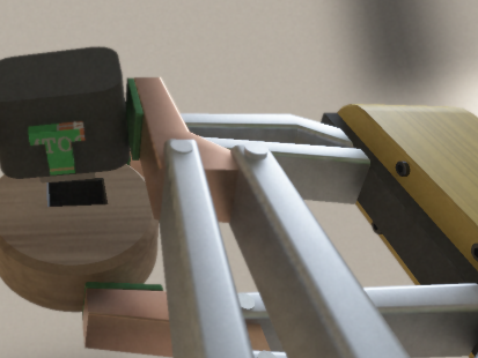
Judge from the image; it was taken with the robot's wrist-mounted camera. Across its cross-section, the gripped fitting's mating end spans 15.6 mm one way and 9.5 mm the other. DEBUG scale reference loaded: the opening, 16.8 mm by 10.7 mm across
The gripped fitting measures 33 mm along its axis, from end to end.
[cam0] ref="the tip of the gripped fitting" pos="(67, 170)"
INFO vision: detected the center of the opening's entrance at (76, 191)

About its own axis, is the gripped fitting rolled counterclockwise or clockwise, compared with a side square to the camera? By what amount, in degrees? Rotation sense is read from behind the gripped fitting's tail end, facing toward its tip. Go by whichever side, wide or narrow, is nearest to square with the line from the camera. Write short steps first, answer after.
Across its tip, its midline runs from (42, 172) to (93, 167)
Square to the camera, that would run from (42, 174) to (93, 166)
So it's rolled about 5° clockwise
Final answer: Clockwise, 5°
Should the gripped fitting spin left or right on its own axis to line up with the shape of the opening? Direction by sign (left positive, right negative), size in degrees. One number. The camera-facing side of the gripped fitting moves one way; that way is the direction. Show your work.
Across its tip, its midline runs from (42, 172) to (93, 167)
Matched to the opening, that would run from (42, 173) to (93, 167)
So it's rolled about 2° left
Final answer: -2
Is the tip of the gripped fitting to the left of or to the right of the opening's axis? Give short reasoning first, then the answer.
Tip at (67, 170), opening at (76, 191)
Gap along the axis ≈ 11.3 mm
Pushed straight in, it lands at (69, 199)
Its miss has a component of 7.3 px left
Scale that way ≈ 3.32 px/mm
Offset = 7.3 / 3.32 = 2.2 mm
Final answer: Left
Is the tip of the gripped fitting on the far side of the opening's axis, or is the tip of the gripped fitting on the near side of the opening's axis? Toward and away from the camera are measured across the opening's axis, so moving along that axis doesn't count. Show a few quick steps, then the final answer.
Tip at (67, 170), opening at (76, 191)
Gap along the axis ≈ 11.3 mm
Pushed straight in, it lands at (69, 199)
Its miss has a component of 7.7 px to the near side
Scale that way ≈ 2.32 px/mm
Offset = 7.7 / 2.32 = 3.3 mm
Final answer: Near side
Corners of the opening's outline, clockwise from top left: (48, 181), (102, 178), (106, 203), (49, 205)
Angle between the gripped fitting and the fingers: 87°
